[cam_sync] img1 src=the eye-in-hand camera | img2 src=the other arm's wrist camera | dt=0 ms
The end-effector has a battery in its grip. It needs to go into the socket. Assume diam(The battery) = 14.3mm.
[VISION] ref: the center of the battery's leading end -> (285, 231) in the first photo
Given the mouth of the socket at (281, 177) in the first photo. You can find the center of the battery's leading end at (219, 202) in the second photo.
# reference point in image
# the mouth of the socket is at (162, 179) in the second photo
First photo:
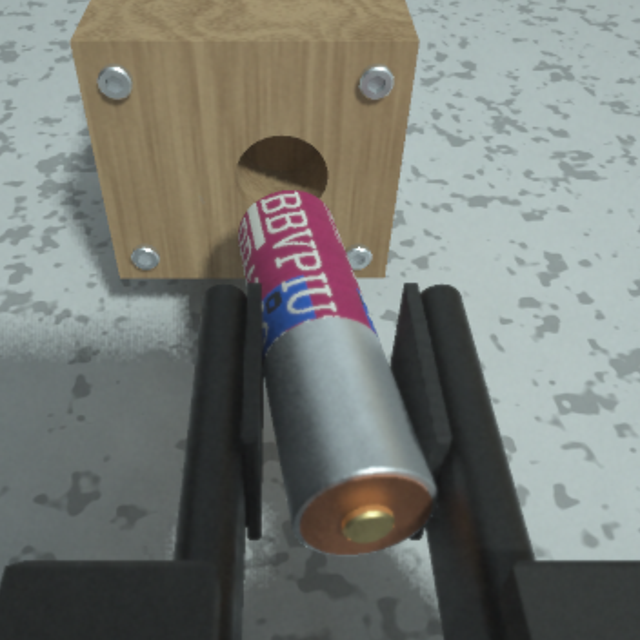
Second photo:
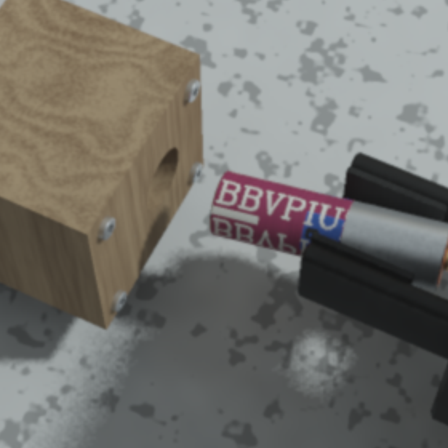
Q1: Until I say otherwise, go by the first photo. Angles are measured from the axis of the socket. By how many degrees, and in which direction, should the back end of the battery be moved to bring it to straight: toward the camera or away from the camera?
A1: 3.3°, away from the camera
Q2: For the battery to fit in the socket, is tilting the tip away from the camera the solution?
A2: No
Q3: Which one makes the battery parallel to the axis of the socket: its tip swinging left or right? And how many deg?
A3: Right, 8.3°
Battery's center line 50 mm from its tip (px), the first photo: (366, 518)
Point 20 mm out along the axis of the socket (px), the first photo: (282, 255)
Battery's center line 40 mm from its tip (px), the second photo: (398, 246)
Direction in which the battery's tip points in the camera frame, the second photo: [-0.95, -0.25, 0.18]
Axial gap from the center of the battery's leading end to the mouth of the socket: 13.4 mm
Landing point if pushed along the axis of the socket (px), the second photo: (164, 179)
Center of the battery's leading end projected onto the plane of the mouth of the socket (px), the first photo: (285, 181)
